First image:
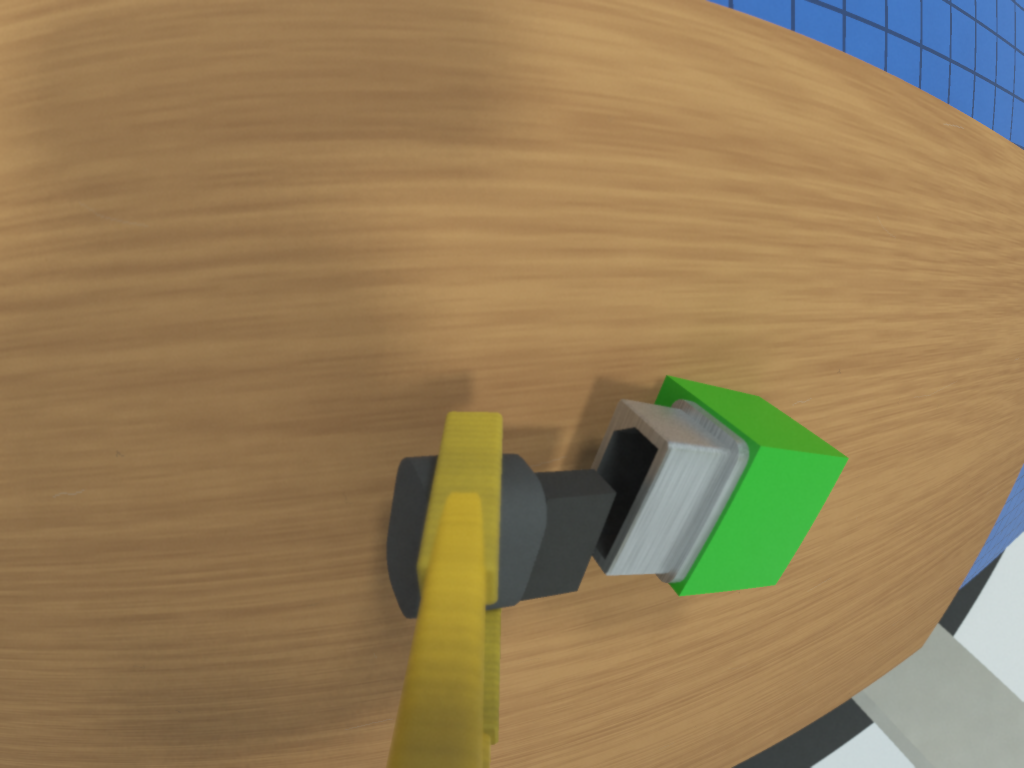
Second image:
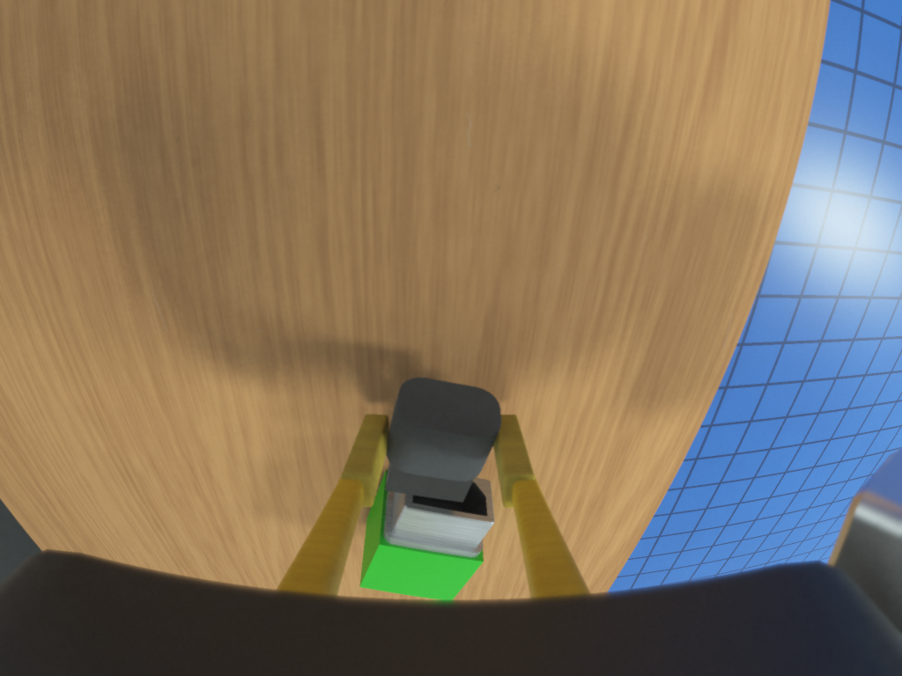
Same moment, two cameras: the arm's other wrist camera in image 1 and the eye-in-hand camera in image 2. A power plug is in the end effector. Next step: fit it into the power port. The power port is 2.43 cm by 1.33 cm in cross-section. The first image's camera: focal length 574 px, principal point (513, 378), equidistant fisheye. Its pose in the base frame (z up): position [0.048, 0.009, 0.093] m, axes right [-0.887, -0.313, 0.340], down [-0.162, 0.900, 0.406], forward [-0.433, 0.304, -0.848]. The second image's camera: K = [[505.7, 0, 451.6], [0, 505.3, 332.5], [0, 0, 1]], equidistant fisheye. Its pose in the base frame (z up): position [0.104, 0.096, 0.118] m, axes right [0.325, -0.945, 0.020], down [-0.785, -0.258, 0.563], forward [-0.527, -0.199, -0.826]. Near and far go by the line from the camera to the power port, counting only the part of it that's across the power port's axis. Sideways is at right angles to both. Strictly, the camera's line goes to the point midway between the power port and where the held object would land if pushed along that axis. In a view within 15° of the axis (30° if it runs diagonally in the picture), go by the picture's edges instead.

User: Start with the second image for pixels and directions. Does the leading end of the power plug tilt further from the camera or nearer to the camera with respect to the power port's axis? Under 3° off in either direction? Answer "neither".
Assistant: further
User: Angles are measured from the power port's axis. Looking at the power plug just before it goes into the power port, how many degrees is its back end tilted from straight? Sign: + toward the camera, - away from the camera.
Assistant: +6°
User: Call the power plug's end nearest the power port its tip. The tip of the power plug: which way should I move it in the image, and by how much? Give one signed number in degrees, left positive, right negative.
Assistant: 4°
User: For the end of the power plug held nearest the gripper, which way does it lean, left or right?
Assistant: left
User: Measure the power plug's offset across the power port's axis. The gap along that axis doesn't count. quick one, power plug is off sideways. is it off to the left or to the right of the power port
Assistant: to the left
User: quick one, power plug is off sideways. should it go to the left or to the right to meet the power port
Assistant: to the right
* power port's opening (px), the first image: (613, 487)
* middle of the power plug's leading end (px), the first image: (580, 524)
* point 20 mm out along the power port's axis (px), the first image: (518, 479)
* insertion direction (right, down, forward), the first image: [0.89, 0.16, 0.43]
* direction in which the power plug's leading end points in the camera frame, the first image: [0.88, 0.03, 0.47]
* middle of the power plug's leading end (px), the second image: (425, 480)
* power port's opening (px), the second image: (450, 493)
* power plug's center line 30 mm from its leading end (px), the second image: (446, 417)
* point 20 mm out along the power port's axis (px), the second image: (472, 453)
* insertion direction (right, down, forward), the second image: [-0.33, 0.79, 0.53]
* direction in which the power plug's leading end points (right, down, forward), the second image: [-0.23, 0.76, 0.61]
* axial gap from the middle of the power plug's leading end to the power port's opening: 3 mm
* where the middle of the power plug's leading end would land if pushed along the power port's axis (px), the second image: (422, 486)
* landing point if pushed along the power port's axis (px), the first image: (593, 524)
